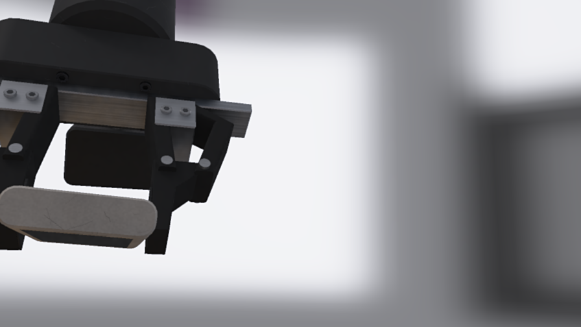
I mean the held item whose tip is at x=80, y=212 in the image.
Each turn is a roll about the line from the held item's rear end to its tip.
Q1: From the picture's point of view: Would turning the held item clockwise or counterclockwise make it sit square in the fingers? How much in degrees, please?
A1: 3° counterclockwise
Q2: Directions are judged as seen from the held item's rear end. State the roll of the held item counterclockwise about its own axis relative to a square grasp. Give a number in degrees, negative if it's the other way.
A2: 3
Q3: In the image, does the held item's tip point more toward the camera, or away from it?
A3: Toward
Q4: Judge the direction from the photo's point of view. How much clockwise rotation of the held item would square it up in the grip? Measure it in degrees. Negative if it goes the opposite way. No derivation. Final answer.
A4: -3
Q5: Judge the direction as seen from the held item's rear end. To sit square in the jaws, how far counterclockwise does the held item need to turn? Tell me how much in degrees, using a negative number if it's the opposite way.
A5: -3
